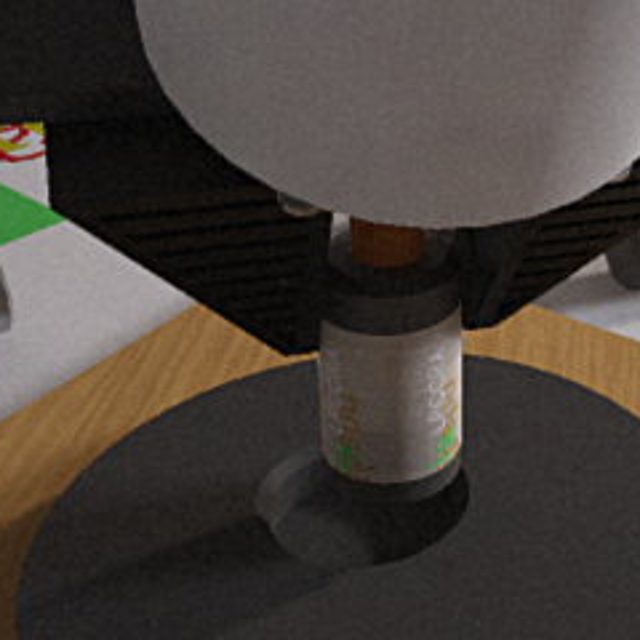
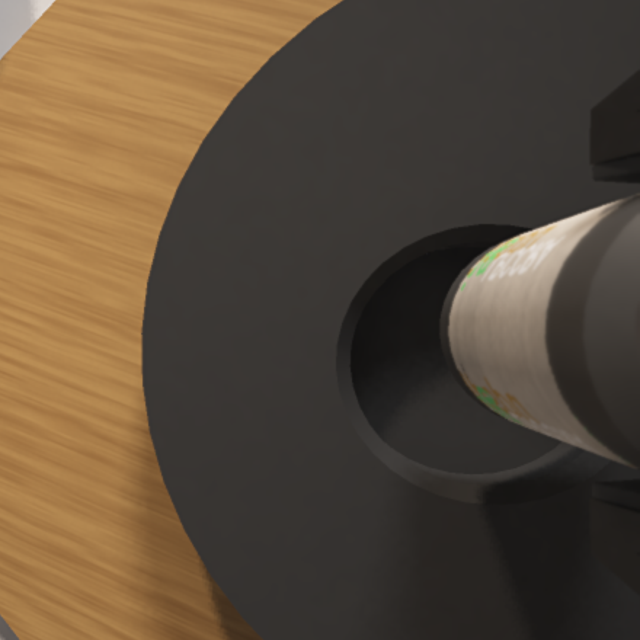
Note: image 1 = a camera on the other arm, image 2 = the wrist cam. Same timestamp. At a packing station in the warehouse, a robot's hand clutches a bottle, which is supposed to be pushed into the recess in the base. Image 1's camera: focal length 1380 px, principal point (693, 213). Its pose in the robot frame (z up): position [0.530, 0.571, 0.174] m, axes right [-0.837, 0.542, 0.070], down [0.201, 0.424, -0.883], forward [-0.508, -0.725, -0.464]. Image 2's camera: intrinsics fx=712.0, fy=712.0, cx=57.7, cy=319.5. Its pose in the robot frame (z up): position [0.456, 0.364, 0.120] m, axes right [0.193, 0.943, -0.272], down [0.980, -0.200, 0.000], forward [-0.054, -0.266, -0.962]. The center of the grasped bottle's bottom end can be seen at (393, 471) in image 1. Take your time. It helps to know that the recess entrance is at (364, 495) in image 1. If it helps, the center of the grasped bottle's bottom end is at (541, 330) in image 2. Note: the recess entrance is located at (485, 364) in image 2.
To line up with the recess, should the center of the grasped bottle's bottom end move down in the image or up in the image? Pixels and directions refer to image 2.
Down
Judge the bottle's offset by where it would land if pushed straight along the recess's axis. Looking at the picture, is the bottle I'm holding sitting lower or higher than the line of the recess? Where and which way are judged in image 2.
higher
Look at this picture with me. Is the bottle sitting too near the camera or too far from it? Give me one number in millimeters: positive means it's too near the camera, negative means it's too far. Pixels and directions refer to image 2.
-3.3 mm
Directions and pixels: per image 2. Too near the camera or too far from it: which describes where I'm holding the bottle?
Too far from it.
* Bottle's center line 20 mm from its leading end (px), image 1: (390, 371)
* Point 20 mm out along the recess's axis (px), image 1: (359, 399)
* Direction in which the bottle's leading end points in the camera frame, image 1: [-0.08, 0.88, 0.46]
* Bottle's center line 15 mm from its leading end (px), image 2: (601, 330)
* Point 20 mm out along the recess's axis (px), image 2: (547, 376)
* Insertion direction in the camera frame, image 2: [0.27, 0.00, 0.96]
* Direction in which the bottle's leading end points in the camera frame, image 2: [0.27, 0.01, 0.96]
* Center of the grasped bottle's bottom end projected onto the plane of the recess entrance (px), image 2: (519, 329)
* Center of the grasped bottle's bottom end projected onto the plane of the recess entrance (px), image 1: (394, 504)
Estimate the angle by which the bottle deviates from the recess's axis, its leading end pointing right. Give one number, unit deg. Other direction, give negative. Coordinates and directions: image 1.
-1
